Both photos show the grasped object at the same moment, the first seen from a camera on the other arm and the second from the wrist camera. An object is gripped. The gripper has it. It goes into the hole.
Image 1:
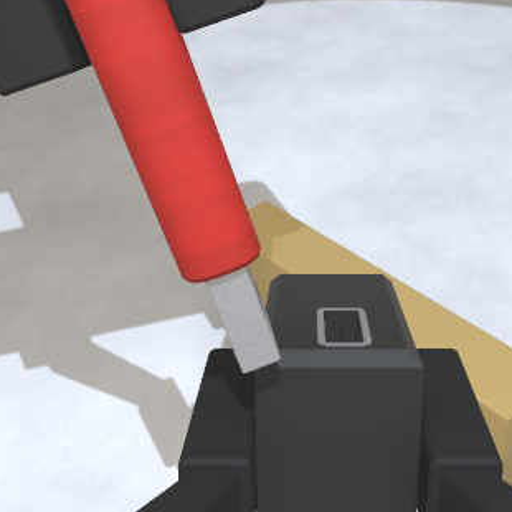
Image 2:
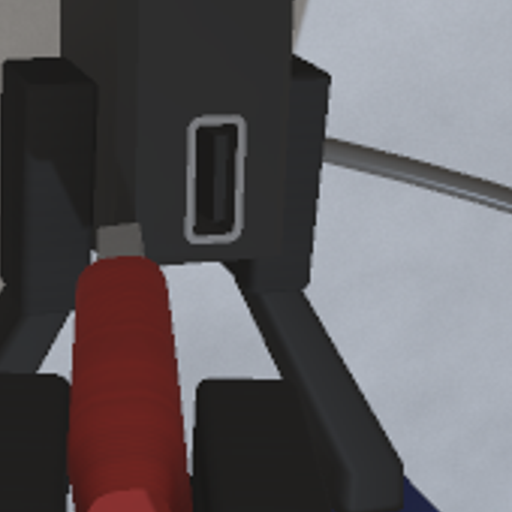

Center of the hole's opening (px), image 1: [342, 325]
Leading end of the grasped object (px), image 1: [257, 345]
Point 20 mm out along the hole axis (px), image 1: [344, 172]
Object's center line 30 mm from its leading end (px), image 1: [159, 98]
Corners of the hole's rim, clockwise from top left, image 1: [323, 310], [358, 310], [364, 343], [325, 343]
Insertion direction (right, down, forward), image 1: [0.00, 0.96, 0.27]
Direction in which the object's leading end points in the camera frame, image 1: [0.31, 0.88, 0.36]
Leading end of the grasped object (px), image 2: [125, 275]
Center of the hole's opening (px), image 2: [215, 180]
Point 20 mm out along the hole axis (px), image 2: [296, 227]
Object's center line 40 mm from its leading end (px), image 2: [131, 477]
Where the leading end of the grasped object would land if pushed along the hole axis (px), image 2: [122, 273]
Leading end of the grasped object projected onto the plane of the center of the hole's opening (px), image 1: [257, 354]
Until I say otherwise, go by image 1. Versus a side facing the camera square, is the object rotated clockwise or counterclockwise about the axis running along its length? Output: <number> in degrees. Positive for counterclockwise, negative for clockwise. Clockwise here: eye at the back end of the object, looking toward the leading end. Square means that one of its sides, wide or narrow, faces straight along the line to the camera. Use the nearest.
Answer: -3
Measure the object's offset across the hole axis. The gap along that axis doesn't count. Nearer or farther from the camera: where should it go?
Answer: farther
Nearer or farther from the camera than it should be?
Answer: nearer
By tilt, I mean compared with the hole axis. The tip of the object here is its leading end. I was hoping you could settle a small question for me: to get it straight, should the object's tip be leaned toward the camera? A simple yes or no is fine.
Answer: Yes
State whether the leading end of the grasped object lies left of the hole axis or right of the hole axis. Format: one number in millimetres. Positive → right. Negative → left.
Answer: -11
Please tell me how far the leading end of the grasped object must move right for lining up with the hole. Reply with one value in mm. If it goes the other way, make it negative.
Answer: +11
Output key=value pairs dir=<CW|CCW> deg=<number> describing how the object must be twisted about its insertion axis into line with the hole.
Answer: dir=CW deg=9
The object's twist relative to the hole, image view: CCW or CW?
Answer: CCW
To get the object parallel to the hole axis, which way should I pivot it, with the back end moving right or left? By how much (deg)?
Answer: Right, 18°
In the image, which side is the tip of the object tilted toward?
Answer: Right
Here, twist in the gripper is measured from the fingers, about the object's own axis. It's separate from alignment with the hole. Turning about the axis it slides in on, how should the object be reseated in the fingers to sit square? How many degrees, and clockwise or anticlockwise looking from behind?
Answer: 9 degrees clockwise
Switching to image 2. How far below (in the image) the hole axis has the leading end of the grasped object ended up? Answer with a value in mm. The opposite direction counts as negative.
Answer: +9
